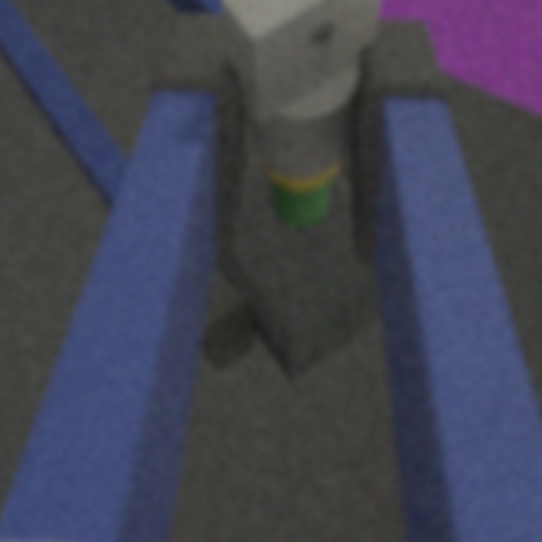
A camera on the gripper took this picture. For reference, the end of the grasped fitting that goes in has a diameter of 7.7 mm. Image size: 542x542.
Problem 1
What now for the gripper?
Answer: Shift the grasped fitting 6.3 mm away from the camera. Then guide it straight in.
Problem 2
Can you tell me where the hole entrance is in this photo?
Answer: [299, 203]
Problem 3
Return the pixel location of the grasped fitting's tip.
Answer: [299, 202]
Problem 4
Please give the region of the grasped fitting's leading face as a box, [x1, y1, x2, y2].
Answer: [271, 175, 327, 228]
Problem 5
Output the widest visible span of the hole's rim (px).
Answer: 54 px
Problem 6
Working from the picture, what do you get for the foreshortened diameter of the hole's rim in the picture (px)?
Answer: 50 px
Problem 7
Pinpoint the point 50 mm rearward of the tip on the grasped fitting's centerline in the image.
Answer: [303, 11]
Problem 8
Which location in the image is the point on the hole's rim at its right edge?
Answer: [326, 204]
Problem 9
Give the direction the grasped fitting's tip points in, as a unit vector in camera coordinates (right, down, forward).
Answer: [0.01, 0.45, 0.89]
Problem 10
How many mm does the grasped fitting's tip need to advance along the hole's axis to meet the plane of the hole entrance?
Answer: 17.1 mm
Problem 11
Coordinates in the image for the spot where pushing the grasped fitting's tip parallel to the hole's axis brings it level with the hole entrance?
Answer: [298, 243]
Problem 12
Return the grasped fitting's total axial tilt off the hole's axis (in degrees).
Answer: 0.4°
